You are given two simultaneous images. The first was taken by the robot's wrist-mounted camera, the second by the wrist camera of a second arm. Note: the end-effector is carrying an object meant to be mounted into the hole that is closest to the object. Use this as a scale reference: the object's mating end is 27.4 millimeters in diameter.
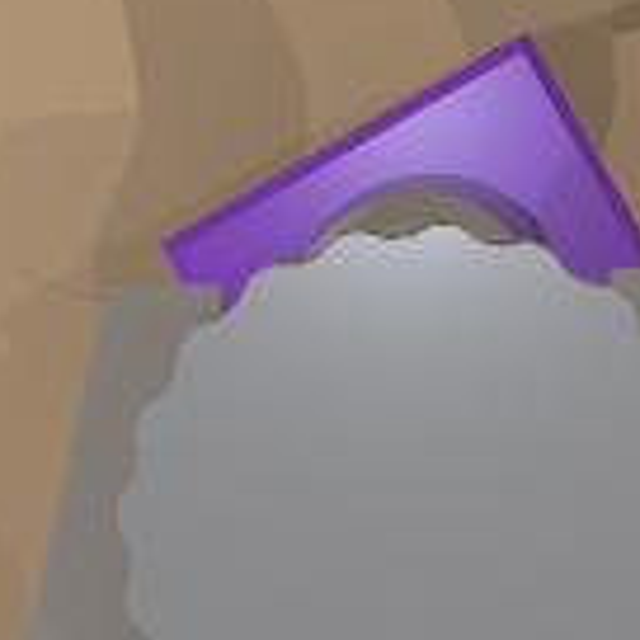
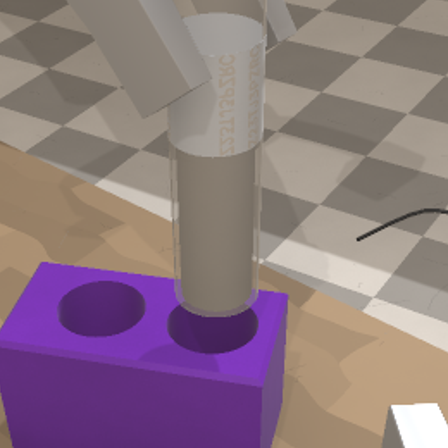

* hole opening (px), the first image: (432, 309)
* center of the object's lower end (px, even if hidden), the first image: (417, 316)
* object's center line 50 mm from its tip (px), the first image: (419, 375)
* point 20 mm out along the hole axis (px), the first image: (434, 328)
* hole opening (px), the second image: (212, 323)
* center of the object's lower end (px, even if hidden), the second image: (216, 293)
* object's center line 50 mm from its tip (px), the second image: (215, 159)
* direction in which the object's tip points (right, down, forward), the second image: [0.04, 0.73, 0.68]
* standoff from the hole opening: 12.0 mm
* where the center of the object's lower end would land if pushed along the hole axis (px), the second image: (216, 321)
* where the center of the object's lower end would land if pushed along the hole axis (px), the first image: (416, 305)
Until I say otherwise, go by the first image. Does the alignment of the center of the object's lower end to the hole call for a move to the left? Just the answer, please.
no
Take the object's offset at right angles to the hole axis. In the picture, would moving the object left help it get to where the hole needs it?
No
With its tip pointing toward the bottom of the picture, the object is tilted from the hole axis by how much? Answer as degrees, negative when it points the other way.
0.0
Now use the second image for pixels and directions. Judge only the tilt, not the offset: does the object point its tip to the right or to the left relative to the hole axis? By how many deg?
0.0 deg
